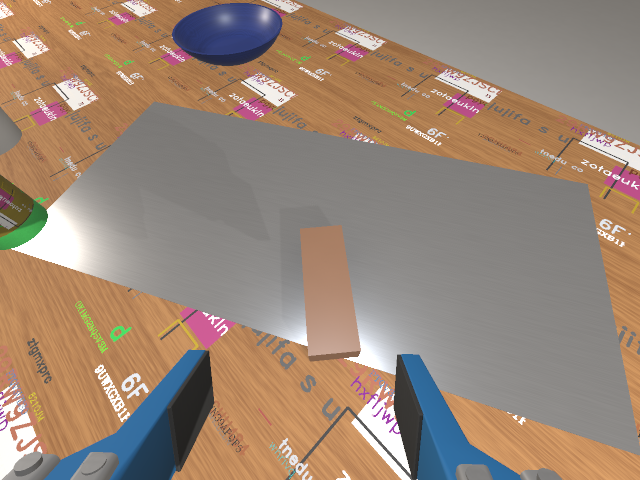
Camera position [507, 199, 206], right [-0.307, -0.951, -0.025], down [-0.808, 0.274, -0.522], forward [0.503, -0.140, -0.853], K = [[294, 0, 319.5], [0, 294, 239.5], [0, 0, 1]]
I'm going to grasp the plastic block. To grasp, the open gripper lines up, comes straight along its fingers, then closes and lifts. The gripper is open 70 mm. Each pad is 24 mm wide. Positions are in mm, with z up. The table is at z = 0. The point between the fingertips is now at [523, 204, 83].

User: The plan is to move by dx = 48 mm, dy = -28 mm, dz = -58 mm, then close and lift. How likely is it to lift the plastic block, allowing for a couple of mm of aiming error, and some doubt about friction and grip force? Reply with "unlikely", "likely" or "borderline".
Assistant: borderline

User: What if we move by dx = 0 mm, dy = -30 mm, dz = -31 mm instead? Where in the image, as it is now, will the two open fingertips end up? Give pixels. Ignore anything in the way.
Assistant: [294, 364] and [439, 367]

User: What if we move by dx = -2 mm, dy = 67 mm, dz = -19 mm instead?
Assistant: [63, 443] and [234, 448]

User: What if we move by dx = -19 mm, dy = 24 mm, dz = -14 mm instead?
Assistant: [166, 453] and [350, 459]

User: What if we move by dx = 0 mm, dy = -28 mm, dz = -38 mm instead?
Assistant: [291, 368] and [430, 371]

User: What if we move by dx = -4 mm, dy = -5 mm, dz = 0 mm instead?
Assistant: [226, 382] and [411, 386]

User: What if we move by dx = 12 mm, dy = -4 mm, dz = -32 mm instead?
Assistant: [238, 357] and [379, 360]

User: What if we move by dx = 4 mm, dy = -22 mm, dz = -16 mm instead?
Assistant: [272, 355] and [430, 358]
